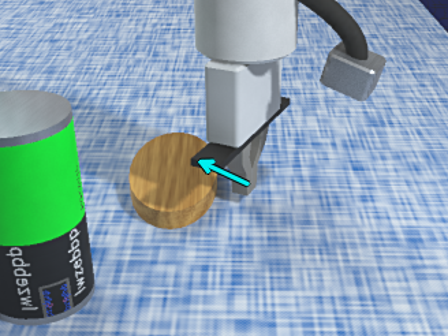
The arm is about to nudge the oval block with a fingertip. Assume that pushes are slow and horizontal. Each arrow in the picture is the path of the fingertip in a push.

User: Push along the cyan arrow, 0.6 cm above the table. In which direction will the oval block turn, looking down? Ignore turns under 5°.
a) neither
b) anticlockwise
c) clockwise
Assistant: b

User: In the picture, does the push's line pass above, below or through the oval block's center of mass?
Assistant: Above it

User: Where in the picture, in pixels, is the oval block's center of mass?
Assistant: (173, 176)

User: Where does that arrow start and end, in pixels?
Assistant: From (247, 183) to (200, 161)
